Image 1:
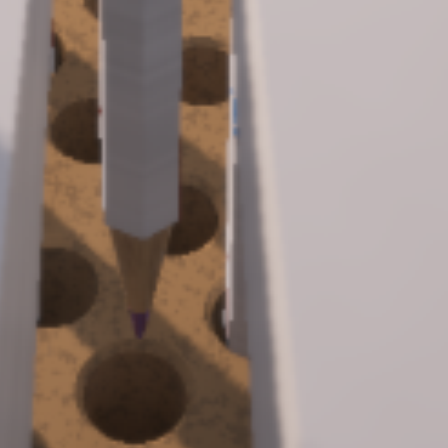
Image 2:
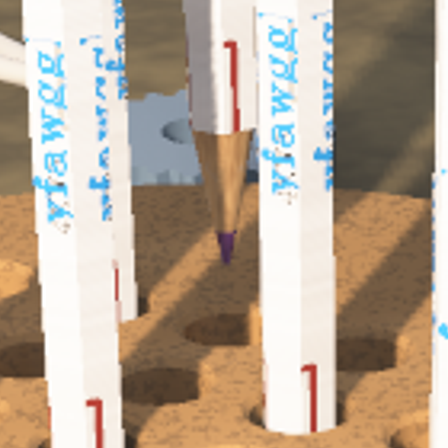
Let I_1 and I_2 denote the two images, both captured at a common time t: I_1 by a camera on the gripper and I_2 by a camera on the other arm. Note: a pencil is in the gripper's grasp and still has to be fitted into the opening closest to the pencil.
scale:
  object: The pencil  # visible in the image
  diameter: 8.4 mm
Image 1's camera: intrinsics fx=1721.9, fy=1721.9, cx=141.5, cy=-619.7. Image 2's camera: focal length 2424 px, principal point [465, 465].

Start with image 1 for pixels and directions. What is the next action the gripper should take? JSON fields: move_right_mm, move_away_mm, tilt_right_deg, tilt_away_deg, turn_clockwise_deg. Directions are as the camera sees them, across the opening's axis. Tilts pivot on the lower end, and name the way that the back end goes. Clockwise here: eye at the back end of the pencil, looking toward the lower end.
{"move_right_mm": -0.5, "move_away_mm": 0.0, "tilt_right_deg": 0, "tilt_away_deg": 0, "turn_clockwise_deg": 0}
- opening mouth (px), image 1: [134, 390]
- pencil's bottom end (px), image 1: [139, 334]
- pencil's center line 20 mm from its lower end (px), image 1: [140, 178]
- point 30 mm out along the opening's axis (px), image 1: [134, 158]
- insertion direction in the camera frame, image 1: [0.00, 0.94, 0.34]
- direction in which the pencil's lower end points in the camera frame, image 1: [0.00, 0.94, 0.34]
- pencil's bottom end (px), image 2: [226, 262]
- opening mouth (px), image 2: [230, 325]
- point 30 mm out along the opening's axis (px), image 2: [223, 73]
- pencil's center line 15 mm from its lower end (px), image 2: [222, 137]
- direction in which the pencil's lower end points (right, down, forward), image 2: [-0.02, 0.89, 0.46]
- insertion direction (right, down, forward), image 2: [-0.02, 0.89, 0.46]
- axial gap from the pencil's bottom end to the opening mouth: 7.5 mm
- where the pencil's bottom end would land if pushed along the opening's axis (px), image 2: [228, 323]
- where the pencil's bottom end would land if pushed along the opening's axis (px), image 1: [139, 390]
